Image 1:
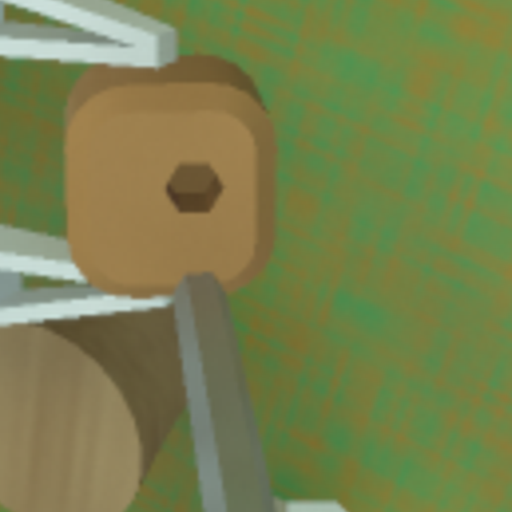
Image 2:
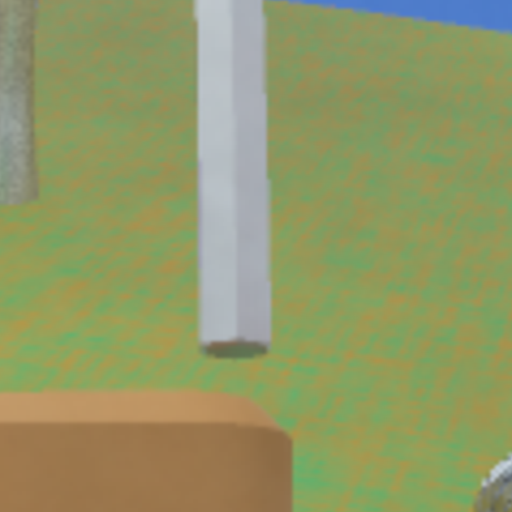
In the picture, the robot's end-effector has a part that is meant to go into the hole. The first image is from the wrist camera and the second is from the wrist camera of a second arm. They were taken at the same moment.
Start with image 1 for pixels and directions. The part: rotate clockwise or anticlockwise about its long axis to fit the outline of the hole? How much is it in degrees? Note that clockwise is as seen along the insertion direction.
0°

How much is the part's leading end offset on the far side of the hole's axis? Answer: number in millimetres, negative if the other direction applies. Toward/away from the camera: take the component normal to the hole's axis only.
10
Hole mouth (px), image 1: (194, 188)
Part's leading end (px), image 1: (199, 293)
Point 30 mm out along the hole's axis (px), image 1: (216, 290)
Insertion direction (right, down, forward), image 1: [-0.01, -0.49, 0.87]
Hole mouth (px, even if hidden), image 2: (93, 420)
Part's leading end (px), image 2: (235, 352)
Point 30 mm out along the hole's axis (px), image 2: (94, 32)
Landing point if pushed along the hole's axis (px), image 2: (236, 420)
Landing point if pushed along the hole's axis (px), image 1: (195, 276)
